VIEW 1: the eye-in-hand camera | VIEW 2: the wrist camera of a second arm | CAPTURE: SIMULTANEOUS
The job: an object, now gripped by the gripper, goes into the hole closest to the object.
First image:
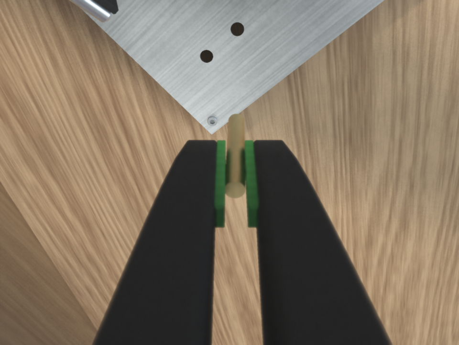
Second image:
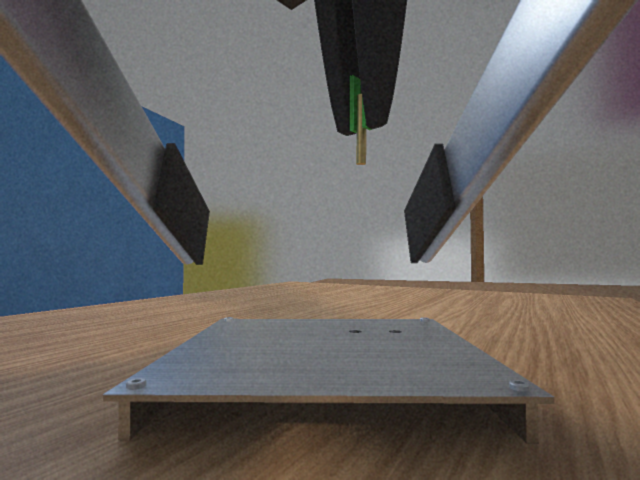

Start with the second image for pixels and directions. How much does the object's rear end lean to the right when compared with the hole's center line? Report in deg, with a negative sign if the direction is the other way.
1.3
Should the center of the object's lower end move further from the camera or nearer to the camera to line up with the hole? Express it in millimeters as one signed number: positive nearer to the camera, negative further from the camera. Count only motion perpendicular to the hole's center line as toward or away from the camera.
1.6
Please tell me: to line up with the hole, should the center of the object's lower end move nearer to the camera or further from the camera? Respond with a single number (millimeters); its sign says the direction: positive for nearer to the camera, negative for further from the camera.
1.6
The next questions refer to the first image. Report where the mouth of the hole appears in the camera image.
[237, 29]
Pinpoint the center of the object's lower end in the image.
[236, 121]
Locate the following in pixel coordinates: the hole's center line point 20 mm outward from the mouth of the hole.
[238, 45]
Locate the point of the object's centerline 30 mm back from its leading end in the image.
[234, 187]
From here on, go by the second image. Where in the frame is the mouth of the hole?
[355, 331]
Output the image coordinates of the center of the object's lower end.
[361, 164]
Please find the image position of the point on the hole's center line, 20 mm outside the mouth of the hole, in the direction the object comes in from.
[355, 285]
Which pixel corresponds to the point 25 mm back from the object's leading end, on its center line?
[361, 108]
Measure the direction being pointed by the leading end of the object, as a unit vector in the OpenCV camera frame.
[-0.02, 1.00, -0.02]
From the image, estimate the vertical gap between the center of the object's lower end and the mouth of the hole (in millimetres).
74.5 mm
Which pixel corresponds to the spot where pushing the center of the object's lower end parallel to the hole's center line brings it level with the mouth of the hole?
[361, 330]
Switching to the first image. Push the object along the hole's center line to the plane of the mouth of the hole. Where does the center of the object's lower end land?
[234, 36]
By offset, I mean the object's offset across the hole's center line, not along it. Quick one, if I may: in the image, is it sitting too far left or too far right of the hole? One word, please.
left
